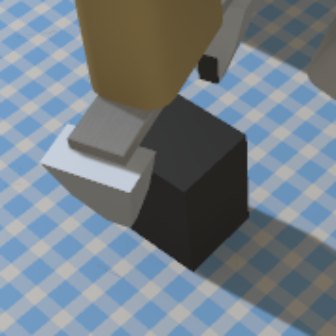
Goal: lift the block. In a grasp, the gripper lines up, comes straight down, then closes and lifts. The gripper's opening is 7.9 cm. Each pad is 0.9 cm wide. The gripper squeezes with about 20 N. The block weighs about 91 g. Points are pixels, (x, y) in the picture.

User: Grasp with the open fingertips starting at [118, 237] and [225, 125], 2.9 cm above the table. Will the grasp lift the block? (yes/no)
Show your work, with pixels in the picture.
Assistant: Way in: clear.
The fingers overlap it by 3.0 cm from their tips.
Width at the pads: 4.0 cm
Once gripped, the pads press on it head-on.
Weight: about 91 g
Center of mass: [182, 182], 0.5 cm horizontally from the middle of where it's gripped
The pads can hold that.
Answer: yes
